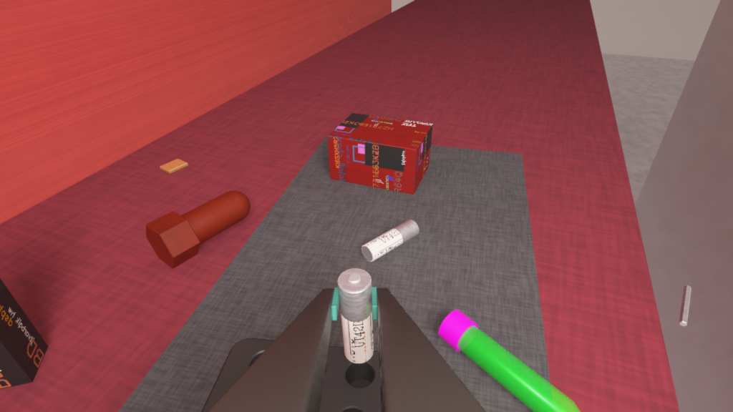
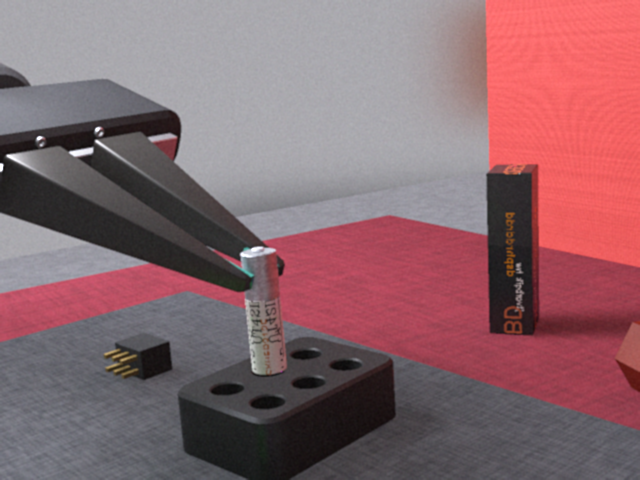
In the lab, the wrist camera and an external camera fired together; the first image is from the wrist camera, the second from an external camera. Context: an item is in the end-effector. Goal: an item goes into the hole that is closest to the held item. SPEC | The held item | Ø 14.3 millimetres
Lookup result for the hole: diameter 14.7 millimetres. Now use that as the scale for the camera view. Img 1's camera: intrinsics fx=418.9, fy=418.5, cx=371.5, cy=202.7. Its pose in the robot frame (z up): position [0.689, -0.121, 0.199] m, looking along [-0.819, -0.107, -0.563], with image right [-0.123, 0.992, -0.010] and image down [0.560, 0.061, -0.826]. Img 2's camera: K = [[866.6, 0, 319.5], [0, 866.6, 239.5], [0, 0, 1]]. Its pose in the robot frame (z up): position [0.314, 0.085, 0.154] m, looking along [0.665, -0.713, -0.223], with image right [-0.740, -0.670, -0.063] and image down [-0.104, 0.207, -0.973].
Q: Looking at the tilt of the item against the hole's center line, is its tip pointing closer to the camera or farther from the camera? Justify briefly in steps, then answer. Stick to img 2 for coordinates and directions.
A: If it were straight, the item would be seen about 69° from end-on
It's seen about 71° from end-on
Its back end leans 71 - 69 = 2° farther from the camera, so its tip points closer to the camera
So: Closer
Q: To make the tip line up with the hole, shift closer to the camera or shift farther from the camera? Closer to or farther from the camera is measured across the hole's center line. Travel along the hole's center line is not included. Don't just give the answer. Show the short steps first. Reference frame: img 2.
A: Img 2: tip at [269, 369], hole at [267, 401]
Img 1: tip at [359, 350], hole at [360, 373]
Let g be the gap along the axis, d the offset away from img 2's camera, and s the offset to the right in img 2
s ≈ 1.9 mm
In img 2 it looks 13.0 mm out along the axis: 0.92 g + 0.39 d = 13.0
In img 1 it looks 0.0 mm across the axis (right is positive): -0.8 d - 0.6 s = 0.0
Solving: g = 14.7 mm, d = -1.4 mm
So: Farther
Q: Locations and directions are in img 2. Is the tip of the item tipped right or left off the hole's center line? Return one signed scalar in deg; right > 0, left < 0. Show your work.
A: Tip at [269, 369]
50 mm back along its center line: [258, 251]
If it were straight, that would be at [260, 251]
The difference has a component of 2.1 px left
At about 2.5 px/mm, that's 2.1 / 2.5 = 0.8 mm
Its back end leans asin(0.8 / 50) = 1° that way, so its tip points right
So: 1
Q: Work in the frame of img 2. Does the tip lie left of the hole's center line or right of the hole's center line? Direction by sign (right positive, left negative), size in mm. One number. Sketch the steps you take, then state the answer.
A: Tip at [269, 369], hole at [267, 401]
Gap along the axis ≈ 14.8 mm
Pushed straight in, it lands at [272, 402]
Its miss has a component of 4.5 px right
Scale that way ≈ 2.4 px/mm
Offset = 4.5 / 2.4 = 1.9 mm
So: 1.9
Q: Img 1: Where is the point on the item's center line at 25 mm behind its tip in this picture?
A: [356, 318]
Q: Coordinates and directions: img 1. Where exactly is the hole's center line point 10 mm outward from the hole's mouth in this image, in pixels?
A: [359, 361]
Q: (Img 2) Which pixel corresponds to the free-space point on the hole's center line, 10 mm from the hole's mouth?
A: [266, 379]
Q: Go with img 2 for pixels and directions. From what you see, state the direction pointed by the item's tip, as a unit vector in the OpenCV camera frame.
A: [0.08, 0.98, 0.20]
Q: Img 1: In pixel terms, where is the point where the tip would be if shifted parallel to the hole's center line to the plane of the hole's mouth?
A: [359, 369]
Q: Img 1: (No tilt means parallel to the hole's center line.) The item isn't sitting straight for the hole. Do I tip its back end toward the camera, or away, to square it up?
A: Away
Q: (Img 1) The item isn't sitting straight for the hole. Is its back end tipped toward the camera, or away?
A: Toward
